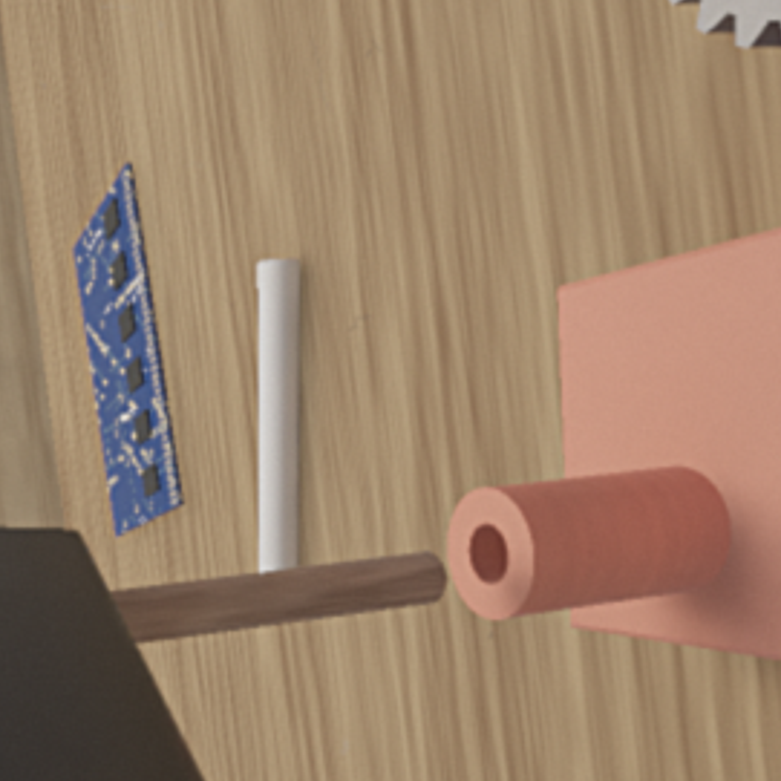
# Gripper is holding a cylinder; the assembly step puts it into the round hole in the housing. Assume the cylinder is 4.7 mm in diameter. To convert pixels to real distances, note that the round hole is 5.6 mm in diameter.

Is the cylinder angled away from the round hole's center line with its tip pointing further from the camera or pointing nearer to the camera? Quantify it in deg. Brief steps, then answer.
Tip at (436, 576)
20 mm back along its center line: (225, 604)
If it were straight, that would be at (225, 604)
The difference has a component of 0.1 px nearer to the camera
At about 4.77 px/mm, that's 0.1 / 4.77 = 0.0 mm
Its rear end leans asin(0.0 / 20) = 0° that way
So: 0°

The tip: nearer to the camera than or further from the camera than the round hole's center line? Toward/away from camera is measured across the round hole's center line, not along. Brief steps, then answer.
Tip at (436, 576), round hole at (488, 554)
Gap along the axis ≈ 6.7 mm
Pushed straight in, it lands at (503, 567)
Its miss has a component of 13.2 px nearer to the camera
Scale that way ≈ 7.17 px/mm
Offset = 13.2 / 7.17 = 1.8 mm
So: Nearer

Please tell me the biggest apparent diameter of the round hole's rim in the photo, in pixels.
62 px

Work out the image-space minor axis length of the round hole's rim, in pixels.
39 px

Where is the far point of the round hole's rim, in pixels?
(469, 556)

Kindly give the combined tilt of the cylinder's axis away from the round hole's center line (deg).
0°
